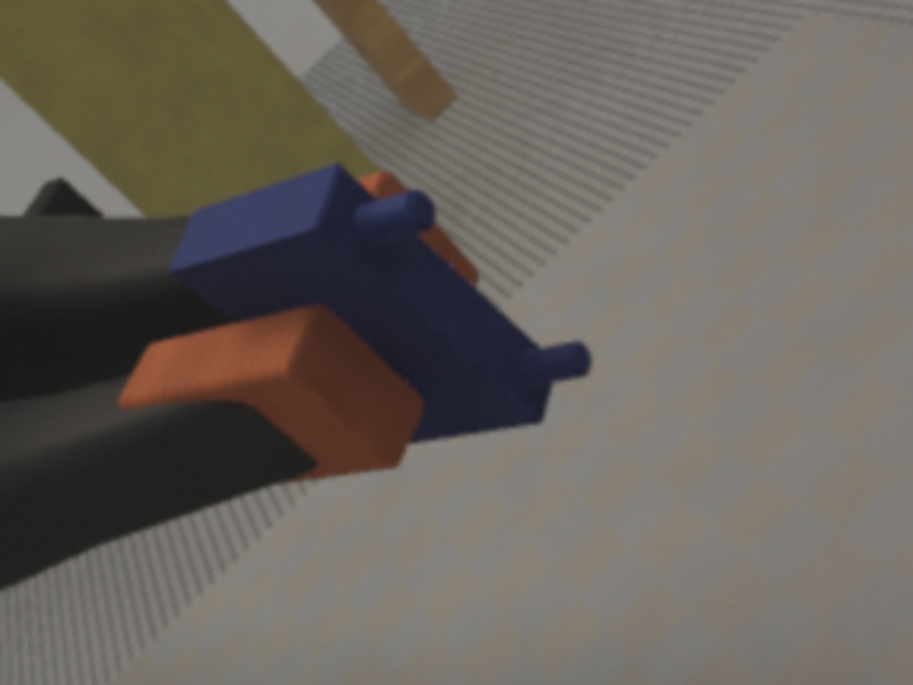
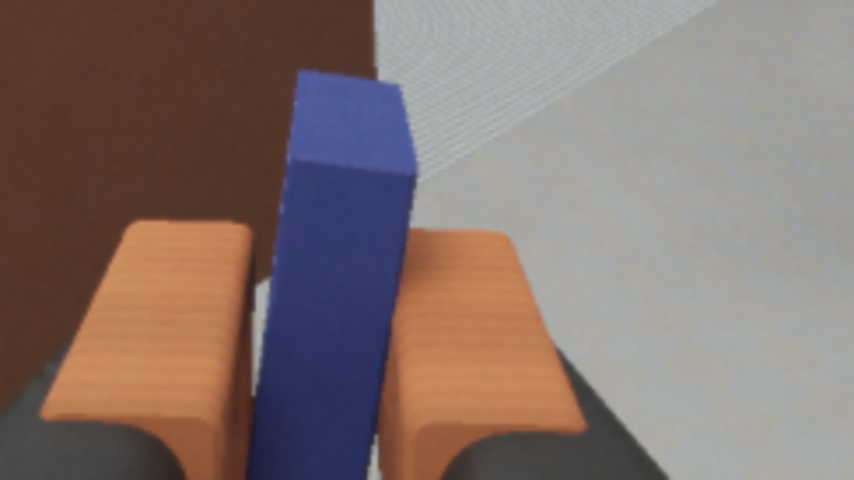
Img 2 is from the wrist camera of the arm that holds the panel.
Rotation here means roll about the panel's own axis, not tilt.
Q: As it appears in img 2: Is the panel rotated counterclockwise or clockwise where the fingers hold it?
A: clockwise
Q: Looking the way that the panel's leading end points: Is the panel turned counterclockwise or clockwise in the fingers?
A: clockwise
